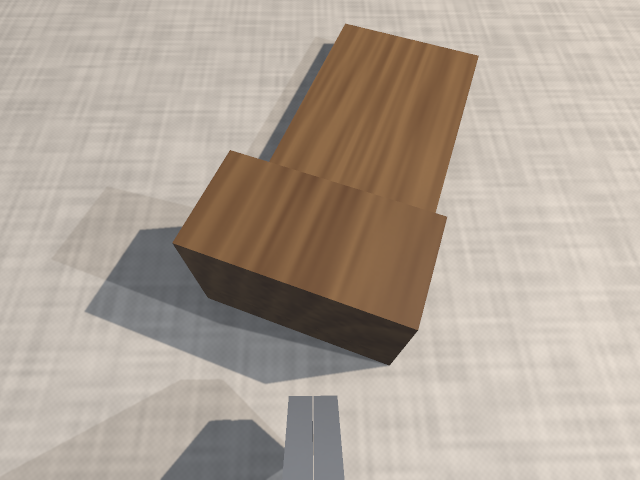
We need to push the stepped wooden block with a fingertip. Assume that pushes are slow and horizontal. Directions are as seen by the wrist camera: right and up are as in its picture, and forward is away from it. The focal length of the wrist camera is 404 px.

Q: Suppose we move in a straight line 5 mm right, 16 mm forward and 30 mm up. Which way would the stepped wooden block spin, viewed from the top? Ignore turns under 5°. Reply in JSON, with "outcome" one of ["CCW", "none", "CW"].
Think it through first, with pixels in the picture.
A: The push goes from (313, 429) to (332, 293).
In the picture, it goes mostly up.
The center of mass is at (347, 189).
The push's line passes through the center of mass.
Pushing up, through the center of mass, slides it with almost no turn.
Answer: {"outcome": "none"}

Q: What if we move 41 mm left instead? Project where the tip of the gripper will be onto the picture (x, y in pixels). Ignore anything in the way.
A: (135, 429)
